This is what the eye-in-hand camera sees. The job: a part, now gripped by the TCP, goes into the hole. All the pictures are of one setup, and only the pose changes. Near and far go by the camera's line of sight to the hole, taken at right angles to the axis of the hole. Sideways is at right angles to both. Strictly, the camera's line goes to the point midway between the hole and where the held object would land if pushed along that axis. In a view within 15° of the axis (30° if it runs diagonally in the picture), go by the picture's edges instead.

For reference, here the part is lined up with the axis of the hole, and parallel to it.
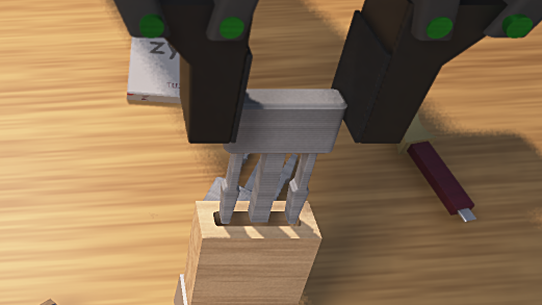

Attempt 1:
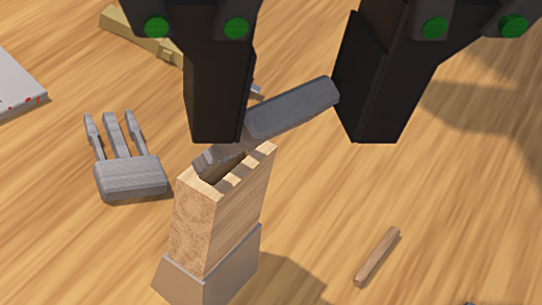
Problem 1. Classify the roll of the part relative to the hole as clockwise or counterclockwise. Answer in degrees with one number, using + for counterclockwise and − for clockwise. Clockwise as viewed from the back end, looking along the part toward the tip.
-17

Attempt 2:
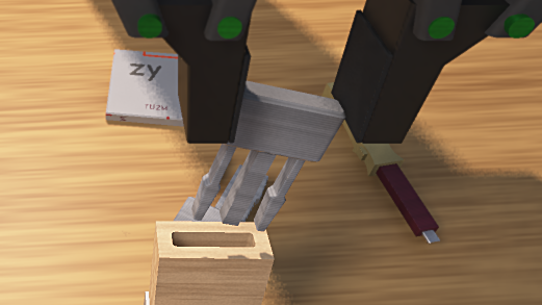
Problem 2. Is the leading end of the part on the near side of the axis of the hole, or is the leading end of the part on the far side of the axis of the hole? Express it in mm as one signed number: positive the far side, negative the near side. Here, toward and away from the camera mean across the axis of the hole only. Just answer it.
-2.5
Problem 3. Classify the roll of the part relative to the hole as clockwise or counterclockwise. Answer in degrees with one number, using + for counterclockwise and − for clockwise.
1

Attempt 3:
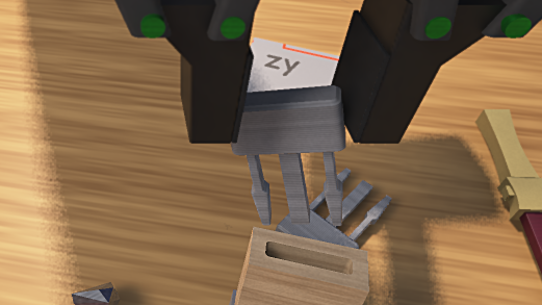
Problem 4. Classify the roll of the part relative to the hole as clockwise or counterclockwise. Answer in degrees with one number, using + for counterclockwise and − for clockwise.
0

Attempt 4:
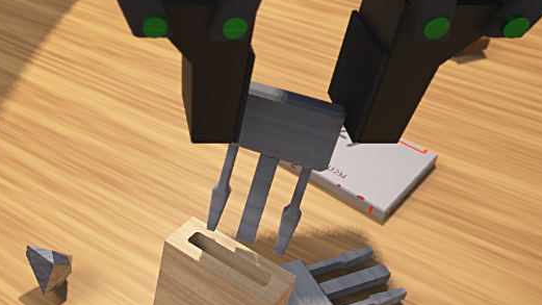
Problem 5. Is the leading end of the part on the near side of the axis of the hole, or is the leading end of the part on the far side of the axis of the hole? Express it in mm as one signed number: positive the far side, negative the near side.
4.5
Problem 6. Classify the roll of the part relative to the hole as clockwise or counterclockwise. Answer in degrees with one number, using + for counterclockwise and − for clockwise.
16

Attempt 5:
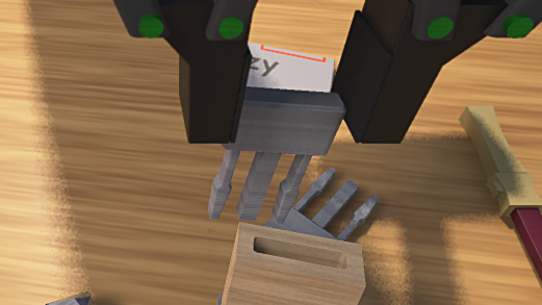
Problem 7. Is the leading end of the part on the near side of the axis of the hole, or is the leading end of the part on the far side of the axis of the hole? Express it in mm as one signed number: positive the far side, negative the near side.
5.7
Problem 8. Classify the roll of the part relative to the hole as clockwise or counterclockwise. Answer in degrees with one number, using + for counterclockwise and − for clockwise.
14

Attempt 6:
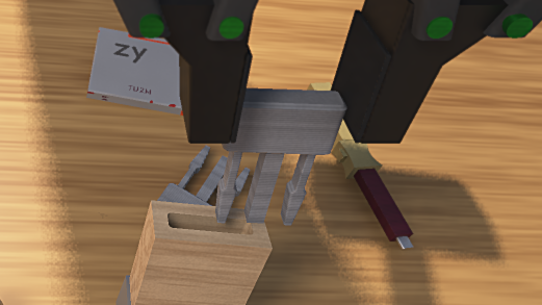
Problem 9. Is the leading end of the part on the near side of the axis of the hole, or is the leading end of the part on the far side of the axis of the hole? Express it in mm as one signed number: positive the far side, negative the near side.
6.2
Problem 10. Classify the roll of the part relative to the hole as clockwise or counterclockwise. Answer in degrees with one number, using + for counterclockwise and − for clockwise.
-1

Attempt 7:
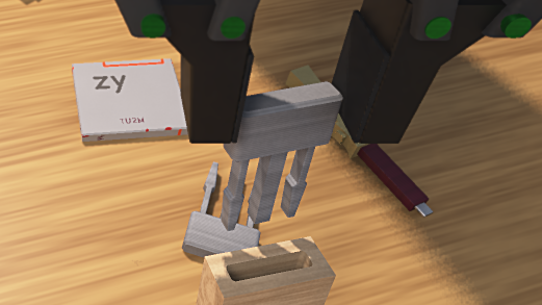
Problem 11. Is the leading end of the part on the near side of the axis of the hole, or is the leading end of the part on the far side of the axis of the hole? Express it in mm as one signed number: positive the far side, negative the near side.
7.9
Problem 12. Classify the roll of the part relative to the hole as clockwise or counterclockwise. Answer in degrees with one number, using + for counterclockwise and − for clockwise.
2
